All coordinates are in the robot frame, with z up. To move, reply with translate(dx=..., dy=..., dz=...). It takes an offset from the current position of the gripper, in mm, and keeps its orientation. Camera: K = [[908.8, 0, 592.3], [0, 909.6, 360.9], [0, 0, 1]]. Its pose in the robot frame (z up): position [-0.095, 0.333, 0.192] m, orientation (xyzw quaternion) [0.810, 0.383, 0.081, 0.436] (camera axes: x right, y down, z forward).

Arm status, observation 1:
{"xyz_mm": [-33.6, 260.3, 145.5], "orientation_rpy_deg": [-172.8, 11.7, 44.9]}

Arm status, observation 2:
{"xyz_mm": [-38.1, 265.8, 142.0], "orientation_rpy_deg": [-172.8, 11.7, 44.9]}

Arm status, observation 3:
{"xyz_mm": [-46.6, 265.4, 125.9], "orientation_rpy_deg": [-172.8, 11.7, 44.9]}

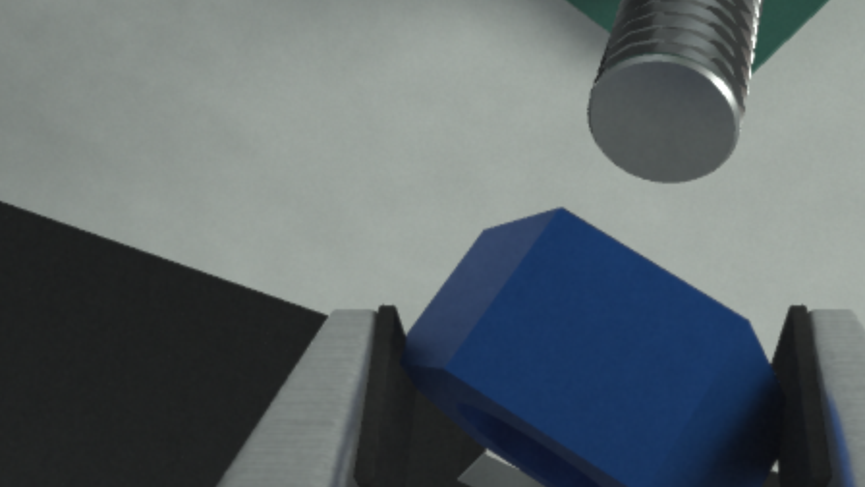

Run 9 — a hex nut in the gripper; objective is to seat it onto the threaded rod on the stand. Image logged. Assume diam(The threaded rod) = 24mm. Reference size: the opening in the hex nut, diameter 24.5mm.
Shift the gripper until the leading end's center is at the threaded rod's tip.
translate(dx=-1.0, dy=-3.9, dz=-40.5)

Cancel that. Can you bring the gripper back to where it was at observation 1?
translate(dx=13.0, dy=-5.1, dz=19.6)

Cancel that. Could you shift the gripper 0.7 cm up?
translate(dx=0.0, dy=0.0, dz=7.0)
